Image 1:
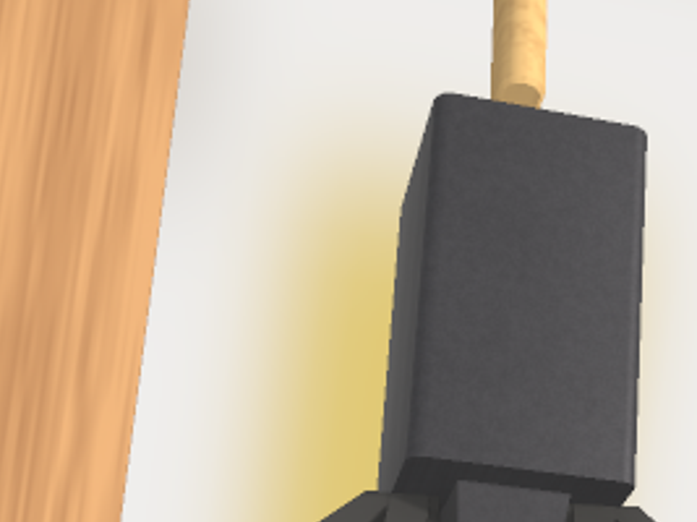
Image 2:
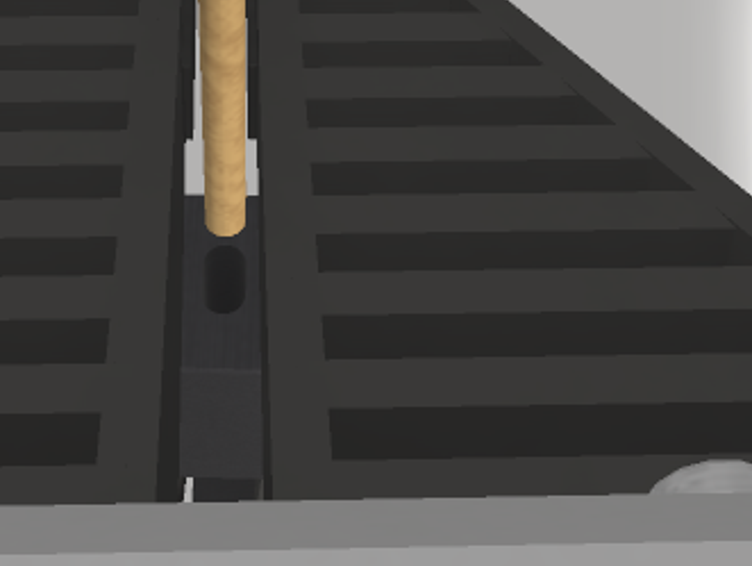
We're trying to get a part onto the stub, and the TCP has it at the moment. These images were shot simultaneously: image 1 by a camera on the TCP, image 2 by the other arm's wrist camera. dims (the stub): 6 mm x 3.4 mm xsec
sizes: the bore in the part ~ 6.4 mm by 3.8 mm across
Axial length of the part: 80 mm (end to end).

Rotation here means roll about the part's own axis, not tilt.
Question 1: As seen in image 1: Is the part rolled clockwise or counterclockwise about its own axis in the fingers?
clockwise
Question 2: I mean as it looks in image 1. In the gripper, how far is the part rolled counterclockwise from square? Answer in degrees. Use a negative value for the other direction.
-11
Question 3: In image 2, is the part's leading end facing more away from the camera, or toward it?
toward
